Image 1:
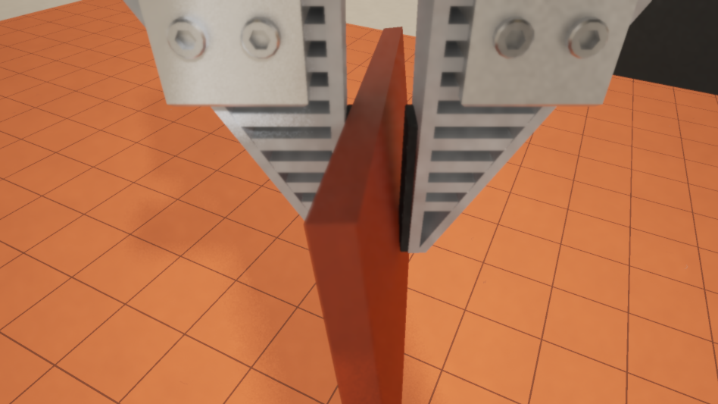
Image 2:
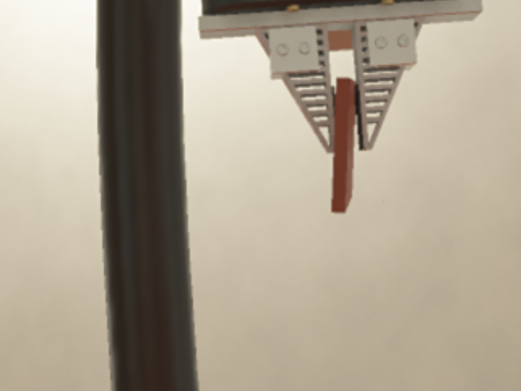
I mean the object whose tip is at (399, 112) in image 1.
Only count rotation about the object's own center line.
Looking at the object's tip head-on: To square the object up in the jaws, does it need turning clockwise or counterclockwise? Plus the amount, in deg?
7 degrees counterclockwise

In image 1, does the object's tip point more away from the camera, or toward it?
Away

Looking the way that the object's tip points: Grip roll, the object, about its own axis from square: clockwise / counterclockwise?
Counterclockwise
